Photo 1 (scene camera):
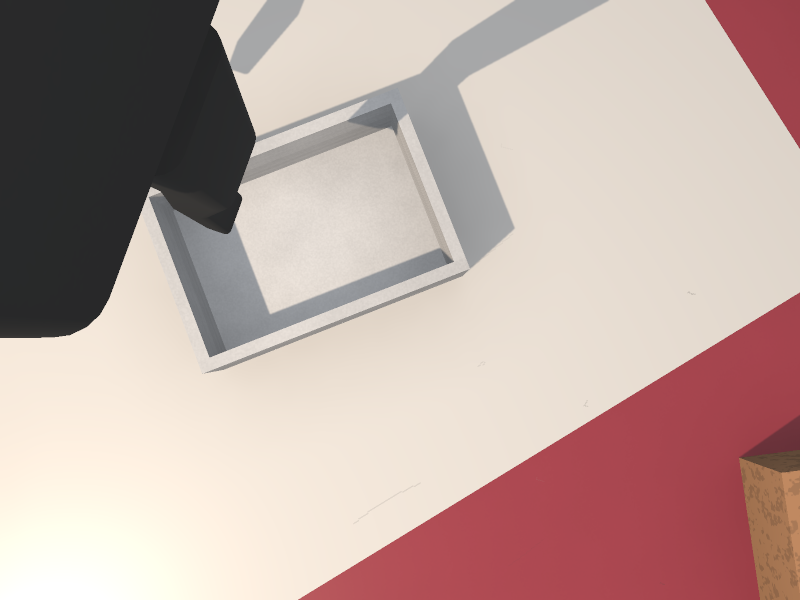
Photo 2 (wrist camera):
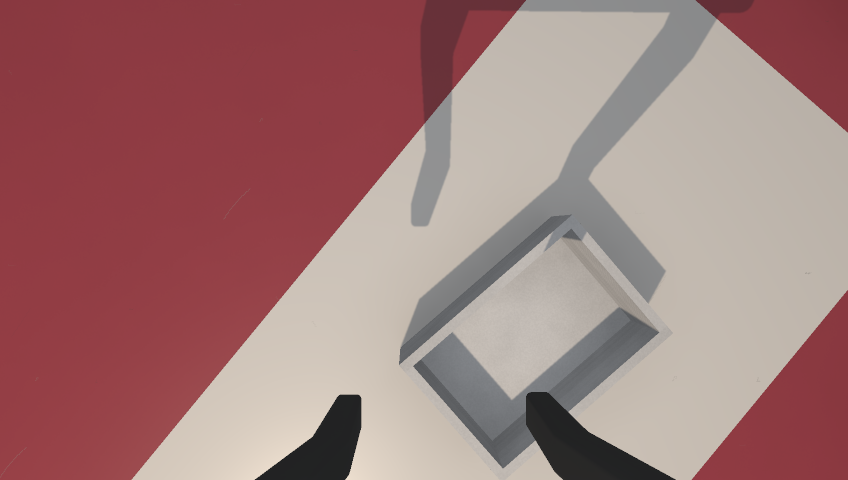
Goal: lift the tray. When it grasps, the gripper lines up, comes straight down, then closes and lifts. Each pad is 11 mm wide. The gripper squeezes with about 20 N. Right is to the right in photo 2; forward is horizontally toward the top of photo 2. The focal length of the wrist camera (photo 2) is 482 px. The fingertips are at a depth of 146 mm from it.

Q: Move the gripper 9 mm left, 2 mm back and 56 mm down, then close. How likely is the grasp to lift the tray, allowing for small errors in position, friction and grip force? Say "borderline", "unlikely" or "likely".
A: likely

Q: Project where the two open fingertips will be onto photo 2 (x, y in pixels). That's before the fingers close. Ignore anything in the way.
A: (354, 365) and (473, 364)

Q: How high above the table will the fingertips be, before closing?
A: 21 mm
